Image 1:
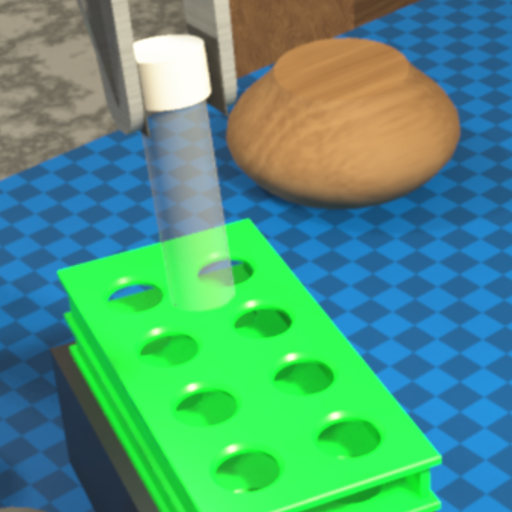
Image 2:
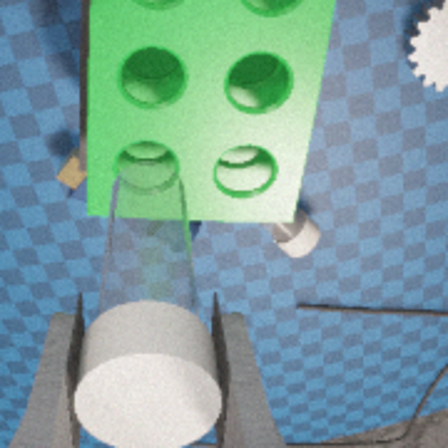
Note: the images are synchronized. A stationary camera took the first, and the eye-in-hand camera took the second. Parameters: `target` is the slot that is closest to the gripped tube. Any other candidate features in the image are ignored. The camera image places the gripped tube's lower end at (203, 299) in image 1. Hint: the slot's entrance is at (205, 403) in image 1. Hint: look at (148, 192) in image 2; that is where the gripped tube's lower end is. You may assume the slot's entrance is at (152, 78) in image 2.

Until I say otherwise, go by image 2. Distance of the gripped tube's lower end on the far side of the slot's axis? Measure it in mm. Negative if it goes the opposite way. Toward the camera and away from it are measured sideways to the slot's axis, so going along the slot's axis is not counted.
10.0

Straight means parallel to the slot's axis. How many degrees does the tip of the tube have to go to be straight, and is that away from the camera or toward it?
9.5°, toward the camera

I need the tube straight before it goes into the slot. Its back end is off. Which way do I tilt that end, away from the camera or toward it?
Away from the camera.
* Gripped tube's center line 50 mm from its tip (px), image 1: (177, 140)
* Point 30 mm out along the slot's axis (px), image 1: (198, 328)
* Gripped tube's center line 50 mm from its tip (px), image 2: (148, 308)
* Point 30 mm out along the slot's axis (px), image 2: (152, 126)
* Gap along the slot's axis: 47.4 mm
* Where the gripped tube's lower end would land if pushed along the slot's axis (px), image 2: (148, 106)
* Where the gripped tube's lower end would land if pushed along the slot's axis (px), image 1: (215, 422)
